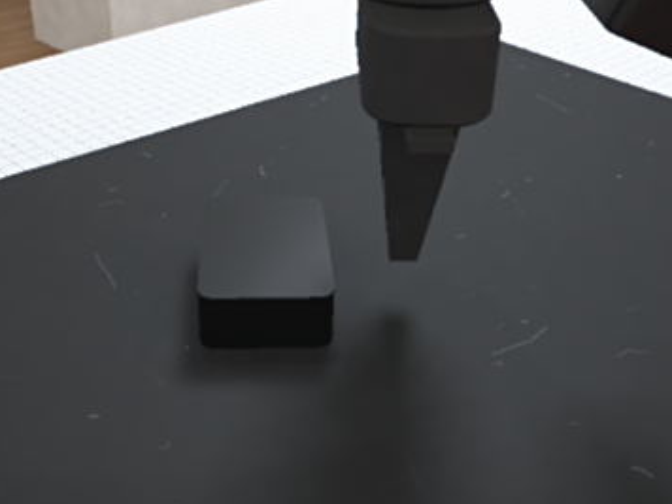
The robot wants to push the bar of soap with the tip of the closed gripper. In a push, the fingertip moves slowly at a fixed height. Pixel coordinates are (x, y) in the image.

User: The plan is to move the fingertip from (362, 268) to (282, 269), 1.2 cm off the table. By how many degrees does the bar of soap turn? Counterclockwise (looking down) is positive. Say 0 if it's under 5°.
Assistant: 0
